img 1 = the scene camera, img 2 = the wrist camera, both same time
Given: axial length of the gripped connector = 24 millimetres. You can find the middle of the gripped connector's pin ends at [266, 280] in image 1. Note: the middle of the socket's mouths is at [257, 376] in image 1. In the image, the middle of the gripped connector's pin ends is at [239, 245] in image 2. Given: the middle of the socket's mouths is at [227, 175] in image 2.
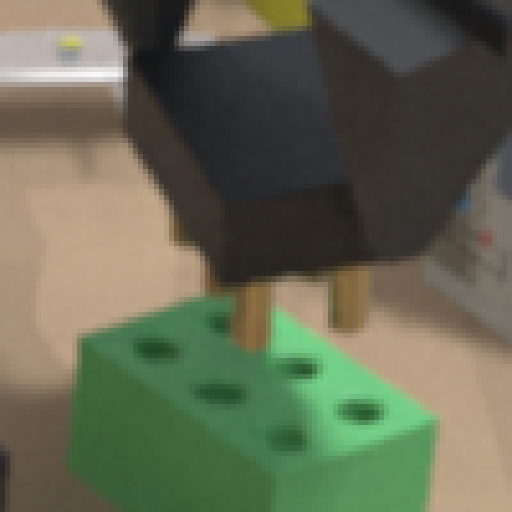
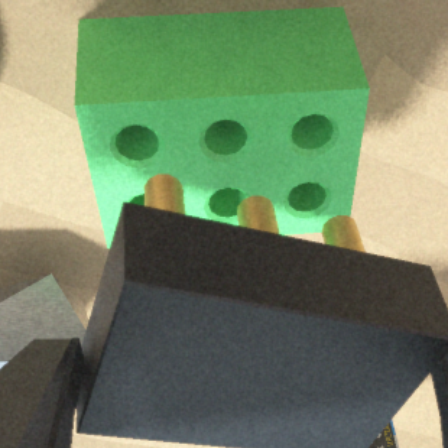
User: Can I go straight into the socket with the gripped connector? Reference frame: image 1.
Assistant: No. Tilt the gripped connector's rear end 4 degrees right and 3 degrees away from the camera, pivoting on its leading end. Turn it 21 degrees counterclockwise, as seen from its rear end. Then guide it straight in.

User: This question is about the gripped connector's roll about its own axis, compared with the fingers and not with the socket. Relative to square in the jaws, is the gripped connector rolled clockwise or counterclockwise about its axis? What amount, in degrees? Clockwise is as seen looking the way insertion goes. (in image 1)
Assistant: Clockwise, 21 degrees
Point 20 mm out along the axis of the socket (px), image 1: [273, 236]
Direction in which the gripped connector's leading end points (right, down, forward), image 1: [0.04, 0.86, 0.51]
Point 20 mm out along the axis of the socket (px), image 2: [241, 281]
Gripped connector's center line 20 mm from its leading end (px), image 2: [258, 360]
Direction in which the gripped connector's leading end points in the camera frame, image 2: [-0.14, -0.76, 0.63]
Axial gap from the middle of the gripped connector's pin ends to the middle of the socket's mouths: 14 mm
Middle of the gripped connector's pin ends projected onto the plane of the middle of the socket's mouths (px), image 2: [230, 176]
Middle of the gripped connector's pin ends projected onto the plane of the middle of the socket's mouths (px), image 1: [256, 374]

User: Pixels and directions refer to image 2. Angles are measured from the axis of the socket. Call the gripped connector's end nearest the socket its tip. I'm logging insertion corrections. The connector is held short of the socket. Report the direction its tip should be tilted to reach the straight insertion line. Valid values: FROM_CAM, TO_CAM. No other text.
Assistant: TO_CAM
